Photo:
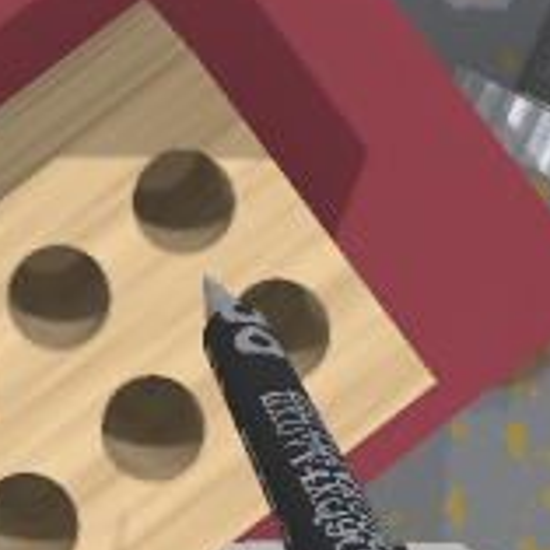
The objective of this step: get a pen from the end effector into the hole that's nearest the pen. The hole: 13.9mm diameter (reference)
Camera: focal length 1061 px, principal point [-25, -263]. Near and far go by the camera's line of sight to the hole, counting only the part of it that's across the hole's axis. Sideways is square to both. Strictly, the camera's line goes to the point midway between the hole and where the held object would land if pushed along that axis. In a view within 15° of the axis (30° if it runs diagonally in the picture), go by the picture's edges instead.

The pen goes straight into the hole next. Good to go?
Yes. It's lined up and straight, so guide it straight in.

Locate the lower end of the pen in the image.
[206, 277]

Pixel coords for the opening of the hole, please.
[184, 203]

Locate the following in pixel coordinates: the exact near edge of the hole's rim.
[160, 157]

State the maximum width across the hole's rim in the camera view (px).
104

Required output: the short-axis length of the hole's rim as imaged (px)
101

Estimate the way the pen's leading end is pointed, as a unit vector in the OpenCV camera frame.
[0.00, 0.06, 1.00]

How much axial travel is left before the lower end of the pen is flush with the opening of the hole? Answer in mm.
24.3 mm

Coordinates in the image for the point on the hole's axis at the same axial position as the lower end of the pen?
[226, 283]

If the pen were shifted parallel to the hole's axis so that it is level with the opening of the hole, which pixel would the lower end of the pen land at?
[167, 198]
